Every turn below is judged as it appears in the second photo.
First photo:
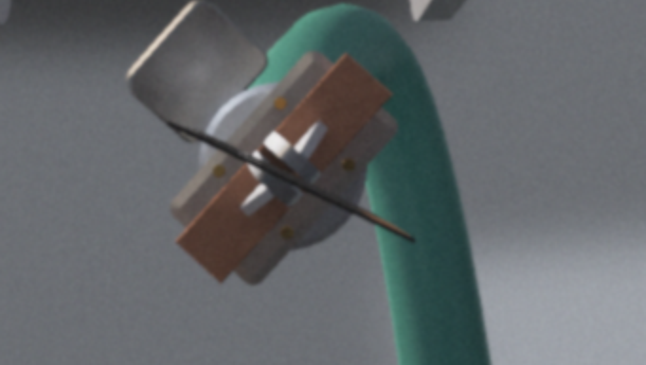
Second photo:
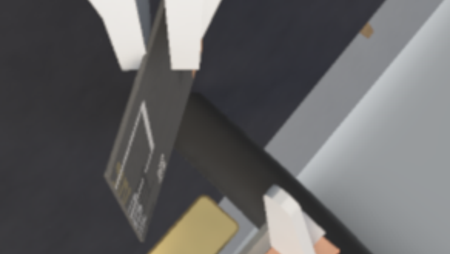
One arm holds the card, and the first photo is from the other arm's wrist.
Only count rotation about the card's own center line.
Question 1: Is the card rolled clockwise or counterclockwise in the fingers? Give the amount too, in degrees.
17° clockwise
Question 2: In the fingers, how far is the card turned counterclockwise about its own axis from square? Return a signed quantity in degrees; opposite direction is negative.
-17
